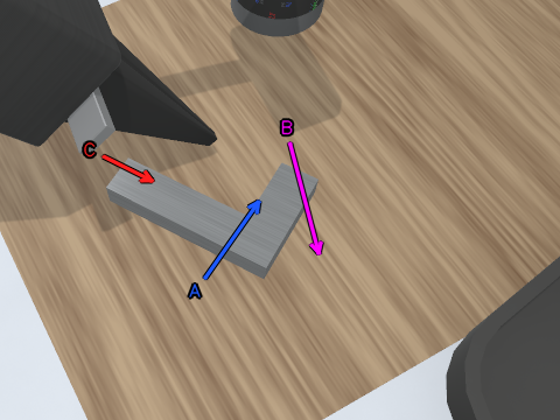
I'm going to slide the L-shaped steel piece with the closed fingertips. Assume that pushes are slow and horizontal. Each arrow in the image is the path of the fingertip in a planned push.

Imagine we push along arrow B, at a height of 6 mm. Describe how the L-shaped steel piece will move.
It slides, and turns clockwise by about 55° (seen from above).
